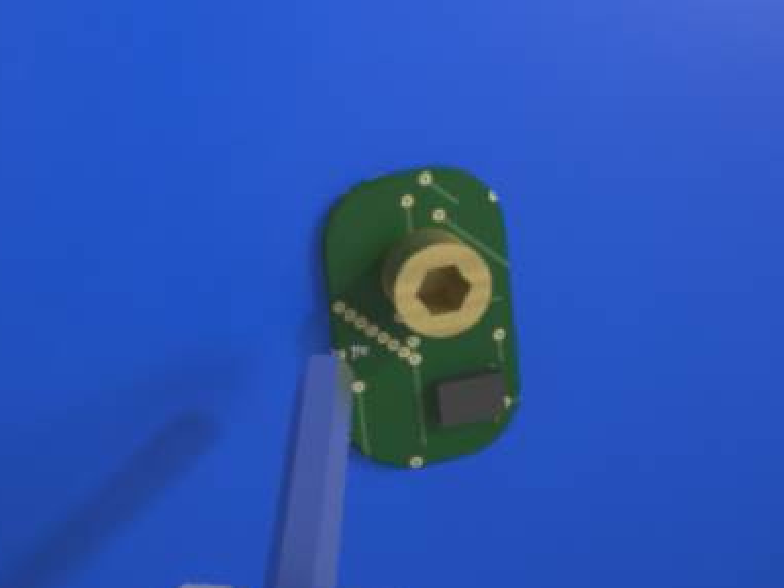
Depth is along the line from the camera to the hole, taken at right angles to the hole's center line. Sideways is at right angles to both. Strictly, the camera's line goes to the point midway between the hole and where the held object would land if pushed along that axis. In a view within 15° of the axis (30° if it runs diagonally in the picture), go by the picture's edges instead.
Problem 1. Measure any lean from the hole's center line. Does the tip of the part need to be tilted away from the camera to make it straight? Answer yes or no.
yes
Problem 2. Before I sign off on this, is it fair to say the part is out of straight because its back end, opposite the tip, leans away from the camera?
Yes
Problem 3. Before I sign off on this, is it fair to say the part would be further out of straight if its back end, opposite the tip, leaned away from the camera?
Yes
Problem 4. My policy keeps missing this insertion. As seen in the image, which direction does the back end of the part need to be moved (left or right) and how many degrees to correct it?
Right, 20 degrees
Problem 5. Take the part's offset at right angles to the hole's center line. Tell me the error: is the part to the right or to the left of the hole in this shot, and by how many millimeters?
To the left, 19.9 millimeters
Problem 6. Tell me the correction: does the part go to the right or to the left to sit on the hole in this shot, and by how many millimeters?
To the right, 19.9 millimeters
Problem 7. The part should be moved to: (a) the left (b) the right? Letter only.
b
